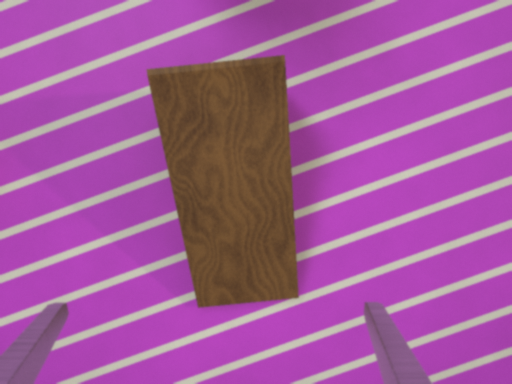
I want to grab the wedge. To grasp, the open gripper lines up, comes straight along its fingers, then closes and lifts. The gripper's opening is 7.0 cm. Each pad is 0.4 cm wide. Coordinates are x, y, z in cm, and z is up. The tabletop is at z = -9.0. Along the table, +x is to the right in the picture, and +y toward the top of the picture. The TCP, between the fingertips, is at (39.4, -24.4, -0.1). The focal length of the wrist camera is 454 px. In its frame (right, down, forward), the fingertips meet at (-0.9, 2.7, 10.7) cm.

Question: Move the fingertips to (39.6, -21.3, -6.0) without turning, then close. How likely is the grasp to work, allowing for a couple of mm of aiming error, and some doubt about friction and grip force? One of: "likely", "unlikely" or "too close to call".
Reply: too close to call
